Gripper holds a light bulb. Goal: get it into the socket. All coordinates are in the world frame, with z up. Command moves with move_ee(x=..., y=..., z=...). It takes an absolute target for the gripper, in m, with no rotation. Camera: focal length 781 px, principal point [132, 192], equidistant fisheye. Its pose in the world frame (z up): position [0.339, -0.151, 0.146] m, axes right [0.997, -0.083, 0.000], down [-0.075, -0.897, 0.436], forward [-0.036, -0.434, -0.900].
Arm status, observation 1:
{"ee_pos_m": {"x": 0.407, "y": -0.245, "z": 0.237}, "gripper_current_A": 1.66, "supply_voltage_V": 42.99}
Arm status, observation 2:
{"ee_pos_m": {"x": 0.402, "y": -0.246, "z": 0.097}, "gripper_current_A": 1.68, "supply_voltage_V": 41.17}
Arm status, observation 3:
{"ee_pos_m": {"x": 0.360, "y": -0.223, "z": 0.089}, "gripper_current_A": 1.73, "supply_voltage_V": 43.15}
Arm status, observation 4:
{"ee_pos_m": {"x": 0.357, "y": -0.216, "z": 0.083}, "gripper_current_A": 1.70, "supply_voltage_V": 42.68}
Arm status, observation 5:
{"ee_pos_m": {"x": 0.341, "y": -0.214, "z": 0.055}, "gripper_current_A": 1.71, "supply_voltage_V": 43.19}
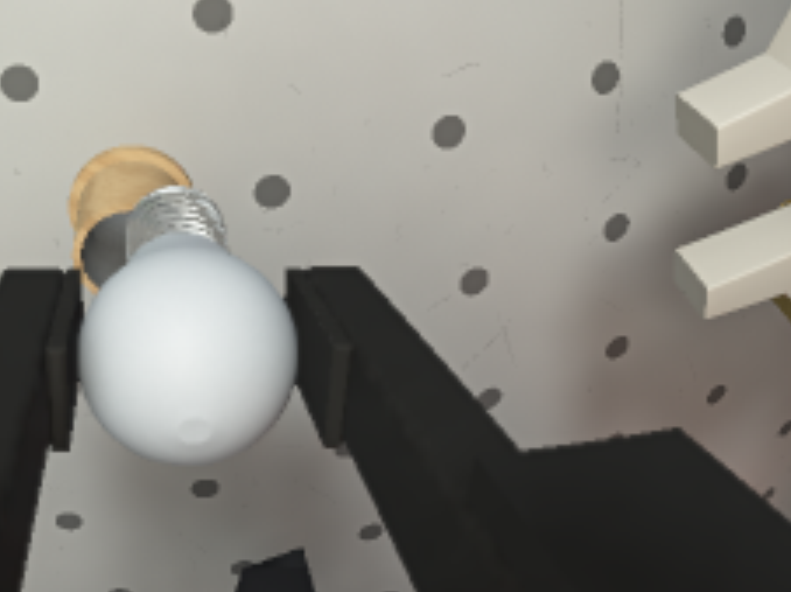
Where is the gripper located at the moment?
{"x": 0.341, "y": -0.214, "z": 0.055}
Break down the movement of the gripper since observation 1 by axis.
{"x": -0.066, "y": 0.031, "z": -0.182}
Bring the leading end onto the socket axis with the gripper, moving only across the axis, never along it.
move_ee(x=0.333, y=-0.220, z=0.055)
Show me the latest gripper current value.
1.71 A
